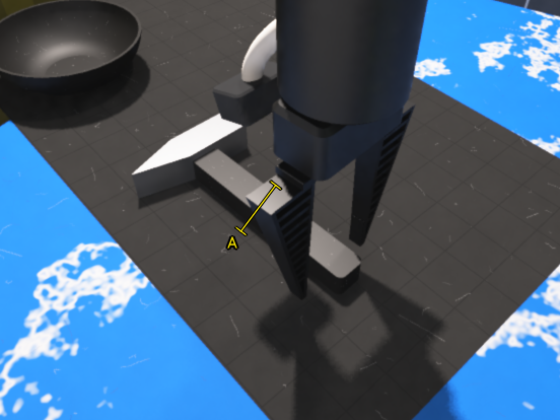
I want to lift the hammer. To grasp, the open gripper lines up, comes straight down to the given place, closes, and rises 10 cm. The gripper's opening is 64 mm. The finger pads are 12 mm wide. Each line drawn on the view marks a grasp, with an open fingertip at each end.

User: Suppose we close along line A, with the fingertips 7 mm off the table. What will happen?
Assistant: It swings in the fingers, since they grip too far from its center of mass.
